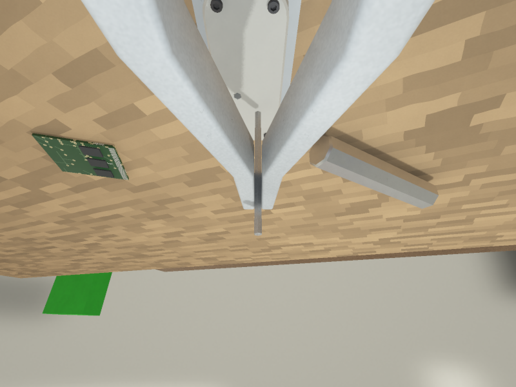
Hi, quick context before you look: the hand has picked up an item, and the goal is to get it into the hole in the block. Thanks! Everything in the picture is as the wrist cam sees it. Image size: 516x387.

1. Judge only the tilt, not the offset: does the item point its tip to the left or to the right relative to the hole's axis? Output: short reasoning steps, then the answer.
Tip at [258, 112]
50 mm back along its center line: [258, 210]
If it were straight, that would be at [253, 210]
The difference has a component of 4.8 px to the right
At about 2.6 px/mm, that's 4.8 / 2.6 = 1.8 mm
Its rear end leans asin(1.8 / 50) = 2° that way, so its tip points to the left
So: left
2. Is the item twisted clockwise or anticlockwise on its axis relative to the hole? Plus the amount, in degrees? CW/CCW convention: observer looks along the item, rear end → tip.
Can't tell exactly from this view: probably between 29° clockwise and 14° anticlockwise. I'd look again from closer, or from another side.
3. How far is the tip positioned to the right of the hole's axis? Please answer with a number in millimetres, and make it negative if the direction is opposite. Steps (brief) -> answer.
Tip at [258, 112], hole at [237, 96]
Gap along the axis ≈ 3.2 mm
Pushed straight in, it lands at [258, 108]
Its miss has a component of 21.5 px to the right
Scale that way ≈ 2.15 px/mm
Offset = 21.5 / 2.15 = 10.0 mm
So: 10.0
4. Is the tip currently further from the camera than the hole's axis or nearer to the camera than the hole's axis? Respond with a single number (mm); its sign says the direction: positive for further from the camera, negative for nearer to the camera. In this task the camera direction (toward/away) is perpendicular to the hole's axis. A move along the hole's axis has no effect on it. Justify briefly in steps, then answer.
Tip at [258, 112], hole at [237, 96]
Gap along the axis ≈ 3.2 mm
Pushed straight in, it lands at [258, 108]
Its miss has a component of 9.6 px further from the camera
Scale that way ≈ 1.65 px/mm
Offset = 9.6 / 1.65 = 5.8 mm
So: 5.8
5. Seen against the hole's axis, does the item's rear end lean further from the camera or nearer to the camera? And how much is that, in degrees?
0°
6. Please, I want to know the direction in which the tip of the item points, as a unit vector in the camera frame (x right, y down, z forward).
[0.00, -0.89, 0.46]
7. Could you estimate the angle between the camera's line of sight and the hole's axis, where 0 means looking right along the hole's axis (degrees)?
43
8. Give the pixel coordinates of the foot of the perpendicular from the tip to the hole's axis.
[237, 101]
